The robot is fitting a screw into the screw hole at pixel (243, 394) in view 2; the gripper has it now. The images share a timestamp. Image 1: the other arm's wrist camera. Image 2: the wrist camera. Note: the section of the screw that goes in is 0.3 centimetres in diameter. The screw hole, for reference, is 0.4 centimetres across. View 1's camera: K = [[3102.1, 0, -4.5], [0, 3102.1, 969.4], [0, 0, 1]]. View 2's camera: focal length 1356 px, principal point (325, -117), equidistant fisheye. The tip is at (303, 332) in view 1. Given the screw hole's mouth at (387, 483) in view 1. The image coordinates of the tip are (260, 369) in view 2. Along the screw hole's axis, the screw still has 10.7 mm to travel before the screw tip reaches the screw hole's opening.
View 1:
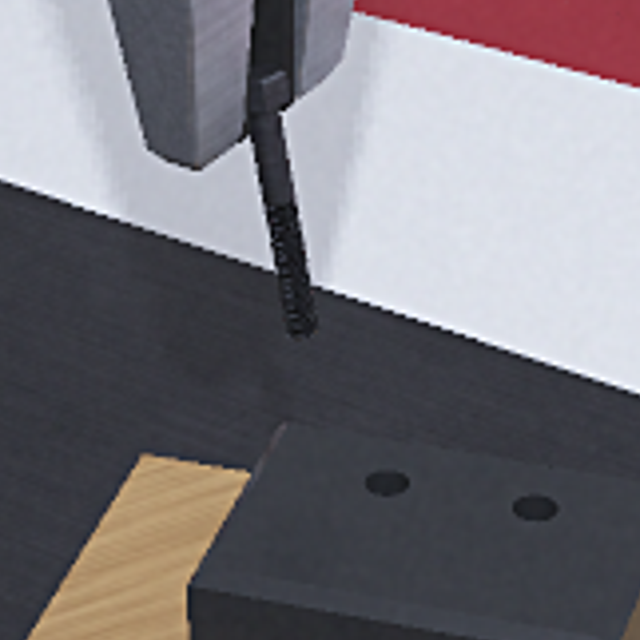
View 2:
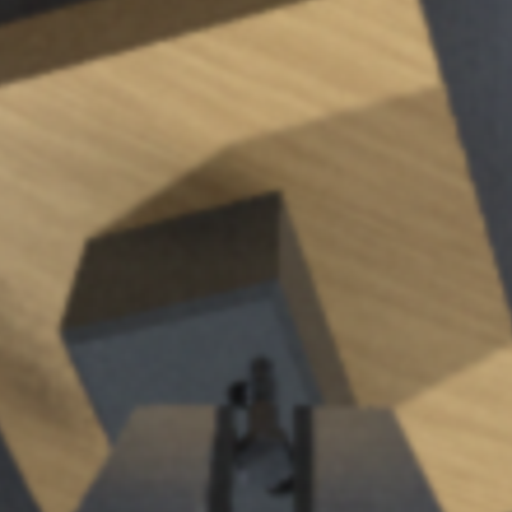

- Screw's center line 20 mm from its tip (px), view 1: (263, 115)
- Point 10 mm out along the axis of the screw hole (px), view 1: (389, 387)
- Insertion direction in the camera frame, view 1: [0.07, 0.72, 0.69]
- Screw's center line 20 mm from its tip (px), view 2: (264, 445)
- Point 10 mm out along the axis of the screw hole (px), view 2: (240, 447)
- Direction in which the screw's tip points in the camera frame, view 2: [-0.06, 0.01, 1.00]
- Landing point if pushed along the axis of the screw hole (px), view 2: (263, 315)
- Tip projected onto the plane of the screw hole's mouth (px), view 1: (303, 433)

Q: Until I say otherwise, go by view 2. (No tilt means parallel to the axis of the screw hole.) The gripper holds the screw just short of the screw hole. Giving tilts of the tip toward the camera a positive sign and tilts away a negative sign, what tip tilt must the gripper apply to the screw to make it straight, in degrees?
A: +14°

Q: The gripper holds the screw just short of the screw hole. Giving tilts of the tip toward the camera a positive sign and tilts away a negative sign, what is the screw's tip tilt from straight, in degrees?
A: -14°

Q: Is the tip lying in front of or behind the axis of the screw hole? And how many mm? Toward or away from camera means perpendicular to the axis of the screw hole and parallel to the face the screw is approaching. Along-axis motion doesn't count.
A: In front, 11 mm

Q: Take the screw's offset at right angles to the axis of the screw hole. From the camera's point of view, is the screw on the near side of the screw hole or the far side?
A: The near side.

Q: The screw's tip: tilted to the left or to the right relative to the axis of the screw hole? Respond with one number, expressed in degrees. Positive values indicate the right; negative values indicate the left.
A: -2

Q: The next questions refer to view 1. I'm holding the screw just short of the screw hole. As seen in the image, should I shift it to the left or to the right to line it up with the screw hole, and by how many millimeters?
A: To the right, 8 mm

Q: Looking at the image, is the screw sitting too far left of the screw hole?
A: Yes
